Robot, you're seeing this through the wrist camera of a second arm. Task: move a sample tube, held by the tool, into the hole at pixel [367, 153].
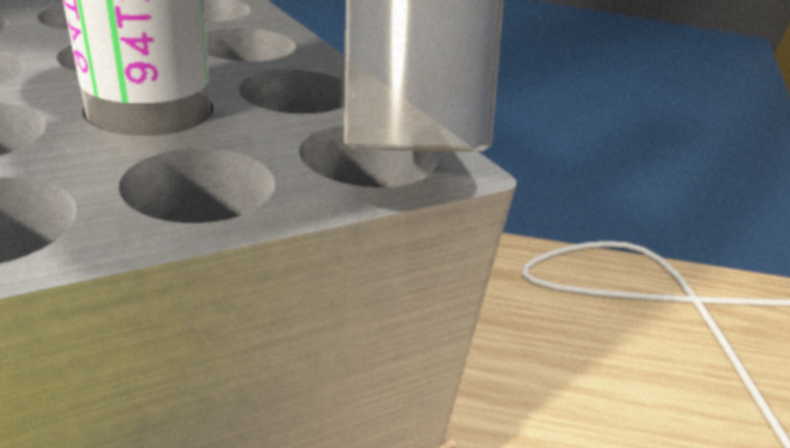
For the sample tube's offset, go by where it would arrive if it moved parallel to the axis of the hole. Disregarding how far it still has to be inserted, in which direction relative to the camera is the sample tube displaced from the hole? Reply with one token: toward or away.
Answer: toward
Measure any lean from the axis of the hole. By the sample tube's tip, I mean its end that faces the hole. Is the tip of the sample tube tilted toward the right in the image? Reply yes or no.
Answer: yes
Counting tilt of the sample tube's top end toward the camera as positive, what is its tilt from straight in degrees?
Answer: -24°
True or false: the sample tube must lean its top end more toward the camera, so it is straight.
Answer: True
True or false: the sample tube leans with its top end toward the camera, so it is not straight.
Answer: False
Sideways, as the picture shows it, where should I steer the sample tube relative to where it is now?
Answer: Further left
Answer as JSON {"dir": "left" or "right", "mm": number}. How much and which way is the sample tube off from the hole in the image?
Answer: {"dir": "right", "mm": 10}
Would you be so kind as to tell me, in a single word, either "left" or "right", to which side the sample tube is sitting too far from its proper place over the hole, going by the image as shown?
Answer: right
